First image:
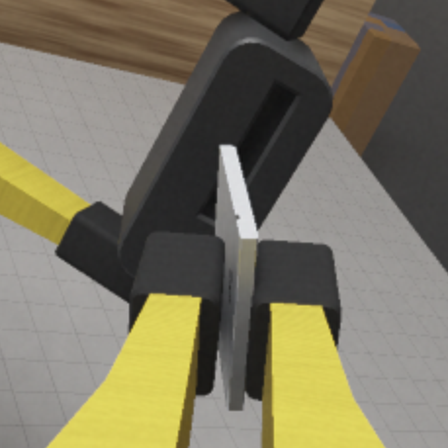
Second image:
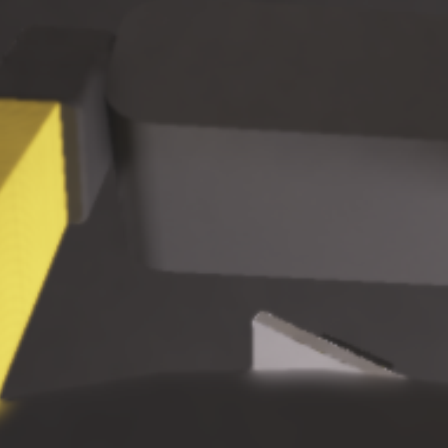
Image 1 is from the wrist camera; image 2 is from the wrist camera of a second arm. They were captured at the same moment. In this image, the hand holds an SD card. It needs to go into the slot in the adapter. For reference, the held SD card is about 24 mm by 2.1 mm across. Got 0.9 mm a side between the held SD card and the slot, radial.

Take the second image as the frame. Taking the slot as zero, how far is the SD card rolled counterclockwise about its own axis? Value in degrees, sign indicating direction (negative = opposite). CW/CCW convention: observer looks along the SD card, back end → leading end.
26
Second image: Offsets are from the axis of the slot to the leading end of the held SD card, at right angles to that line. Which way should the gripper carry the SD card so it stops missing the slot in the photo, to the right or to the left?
It should carry it to the right.
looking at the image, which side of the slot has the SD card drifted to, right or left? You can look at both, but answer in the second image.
left
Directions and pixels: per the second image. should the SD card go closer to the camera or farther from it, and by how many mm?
farther from the camera, 3.7 mm
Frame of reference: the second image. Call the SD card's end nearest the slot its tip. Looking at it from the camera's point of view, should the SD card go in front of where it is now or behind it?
behind
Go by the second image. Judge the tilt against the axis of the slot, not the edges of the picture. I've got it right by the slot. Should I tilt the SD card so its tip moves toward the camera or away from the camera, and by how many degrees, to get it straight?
Tip away from the camera, 3°
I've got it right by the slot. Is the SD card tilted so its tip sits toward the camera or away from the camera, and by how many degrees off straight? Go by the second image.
Tip toward the camera, 3°
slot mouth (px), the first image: [247, 157]
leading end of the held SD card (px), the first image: [222, 224]
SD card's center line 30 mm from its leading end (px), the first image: [240, 321]
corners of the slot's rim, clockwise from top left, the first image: [277, 84], [297, 96], [220, 225], [200, 215]
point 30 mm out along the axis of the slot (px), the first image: [259, 224]
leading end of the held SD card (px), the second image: [332, 350]
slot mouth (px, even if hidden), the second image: [376, 207]
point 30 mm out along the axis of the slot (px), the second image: [362, 350]
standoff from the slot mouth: 0.0253 m
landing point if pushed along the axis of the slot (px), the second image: [341, 227]
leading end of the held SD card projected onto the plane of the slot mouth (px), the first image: [217, 168]
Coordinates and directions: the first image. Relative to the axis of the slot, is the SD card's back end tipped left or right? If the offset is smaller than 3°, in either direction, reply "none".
none
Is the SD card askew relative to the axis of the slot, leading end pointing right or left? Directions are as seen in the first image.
left
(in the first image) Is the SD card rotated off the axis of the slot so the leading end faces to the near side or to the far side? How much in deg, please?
near side, 2°
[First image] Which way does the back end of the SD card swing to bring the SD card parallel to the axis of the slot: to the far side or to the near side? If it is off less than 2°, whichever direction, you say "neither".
neither
